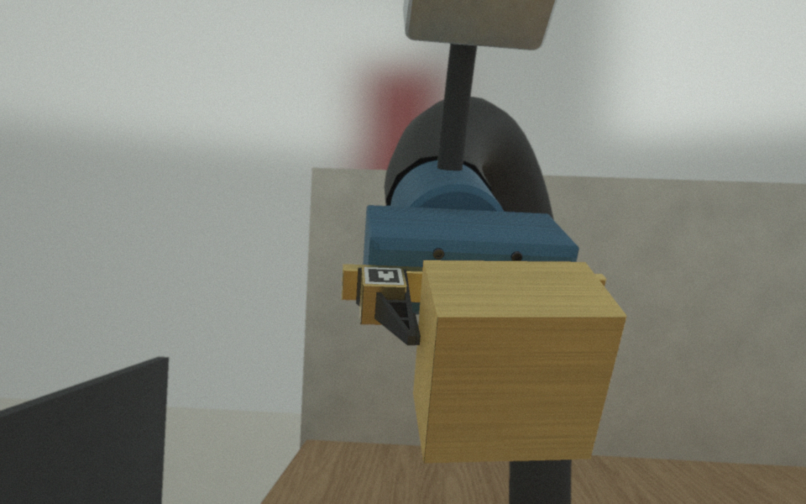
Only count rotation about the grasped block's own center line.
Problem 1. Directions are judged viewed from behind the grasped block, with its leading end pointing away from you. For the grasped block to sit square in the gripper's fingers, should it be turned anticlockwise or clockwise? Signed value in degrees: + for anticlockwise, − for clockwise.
2

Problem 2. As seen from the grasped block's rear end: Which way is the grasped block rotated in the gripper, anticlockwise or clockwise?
Clockwise

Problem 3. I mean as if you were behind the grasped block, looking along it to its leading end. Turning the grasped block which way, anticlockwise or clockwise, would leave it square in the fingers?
Anticlockwise

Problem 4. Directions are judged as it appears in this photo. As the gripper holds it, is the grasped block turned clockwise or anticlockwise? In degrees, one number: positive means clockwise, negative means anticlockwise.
-2
